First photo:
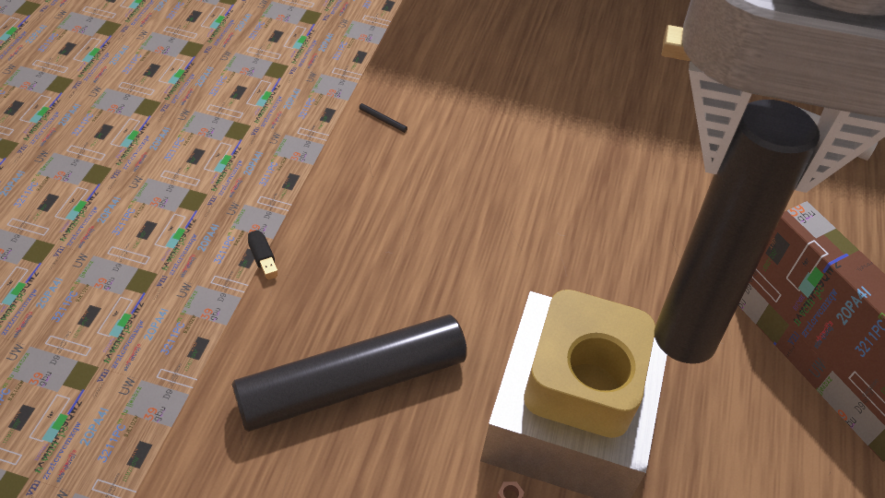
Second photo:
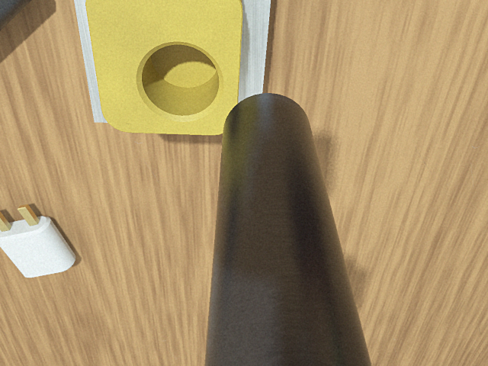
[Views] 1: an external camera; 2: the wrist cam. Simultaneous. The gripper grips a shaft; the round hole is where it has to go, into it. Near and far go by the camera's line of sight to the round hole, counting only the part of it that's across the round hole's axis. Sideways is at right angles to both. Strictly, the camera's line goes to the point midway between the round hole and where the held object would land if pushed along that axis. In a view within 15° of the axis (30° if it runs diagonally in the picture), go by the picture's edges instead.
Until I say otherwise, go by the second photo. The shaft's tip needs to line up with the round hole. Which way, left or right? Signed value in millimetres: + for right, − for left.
-33.4
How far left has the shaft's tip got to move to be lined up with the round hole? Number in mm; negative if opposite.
33.4
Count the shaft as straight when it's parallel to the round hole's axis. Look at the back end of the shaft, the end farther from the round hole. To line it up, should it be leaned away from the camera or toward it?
Away
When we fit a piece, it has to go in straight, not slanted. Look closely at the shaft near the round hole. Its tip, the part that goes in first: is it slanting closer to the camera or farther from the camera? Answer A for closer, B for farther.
B
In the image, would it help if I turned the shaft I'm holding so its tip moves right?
No
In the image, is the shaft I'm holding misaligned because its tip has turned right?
Yes
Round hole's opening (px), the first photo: (601, 361)
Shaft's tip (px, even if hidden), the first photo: (684, 339)
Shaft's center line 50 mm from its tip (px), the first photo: (713, 273)
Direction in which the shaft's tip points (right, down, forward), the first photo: [-0.05, 0.67, 0.74]
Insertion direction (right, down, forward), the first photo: [-0.07, 0.62, 0.78]
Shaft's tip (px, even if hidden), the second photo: (266, 131)
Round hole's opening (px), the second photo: (180, 84)
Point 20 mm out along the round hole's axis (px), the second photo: (176, 107)
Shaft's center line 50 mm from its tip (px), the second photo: (274, 221)
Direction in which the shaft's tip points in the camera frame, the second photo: [0.00, -0.57, 0.82]
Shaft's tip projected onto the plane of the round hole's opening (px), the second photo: (260, 84)
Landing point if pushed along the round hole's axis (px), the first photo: (664, 378)
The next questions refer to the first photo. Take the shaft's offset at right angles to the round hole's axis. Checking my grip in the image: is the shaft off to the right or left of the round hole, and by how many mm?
Right, 32.6 mm
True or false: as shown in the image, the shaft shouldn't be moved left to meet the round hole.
False
